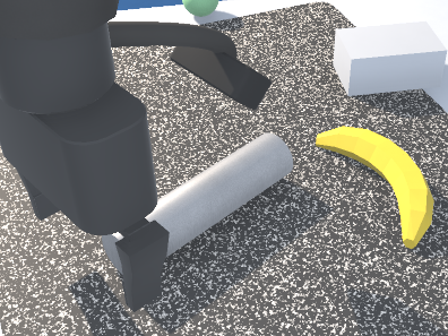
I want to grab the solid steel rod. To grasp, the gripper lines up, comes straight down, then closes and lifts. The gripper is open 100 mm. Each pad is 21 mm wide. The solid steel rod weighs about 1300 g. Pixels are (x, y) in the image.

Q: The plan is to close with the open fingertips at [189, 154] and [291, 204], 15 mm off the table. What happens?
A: It swings in the fingers, since they grip too far from its center of mass.
